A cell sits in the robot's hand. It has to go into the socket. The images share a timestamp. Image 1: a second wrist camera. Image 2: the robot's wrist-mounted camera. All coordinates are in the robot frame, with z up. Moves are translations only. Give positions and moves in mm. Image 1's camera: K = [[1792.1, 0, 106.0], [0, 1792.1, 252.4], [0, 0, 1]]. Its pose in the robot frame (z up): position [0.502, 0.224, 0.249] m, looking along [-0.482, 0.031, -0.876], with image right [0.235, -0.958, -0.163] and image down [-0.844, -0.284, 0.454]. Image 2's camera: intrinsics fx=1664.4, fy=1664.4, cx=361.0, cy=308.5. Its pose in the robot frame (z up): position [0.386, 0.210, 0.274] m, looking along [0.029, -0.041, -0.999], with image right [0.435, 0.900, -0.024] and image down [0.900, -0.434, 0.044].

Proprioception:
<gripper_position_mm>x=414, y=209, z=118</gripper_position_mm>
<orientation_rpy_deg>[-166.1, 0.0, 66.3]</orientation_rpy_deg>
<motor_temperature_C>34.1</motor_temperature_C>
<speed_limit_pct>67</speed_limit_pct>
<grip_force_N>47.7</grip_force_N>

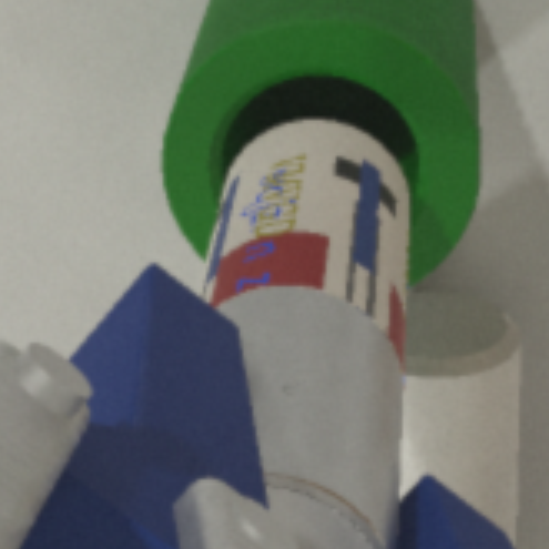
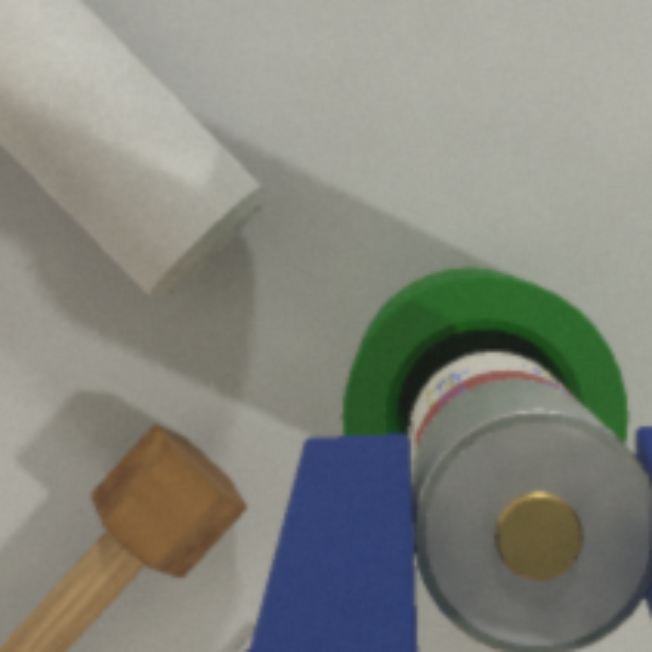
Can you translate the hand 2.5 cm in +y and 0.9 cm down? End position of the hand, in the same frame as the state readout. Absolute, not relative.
x=414, y=234, z=109

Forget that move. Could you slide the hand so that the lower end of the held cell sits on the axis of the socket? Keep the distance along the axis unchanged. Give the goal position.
x=413, y=209, z=118
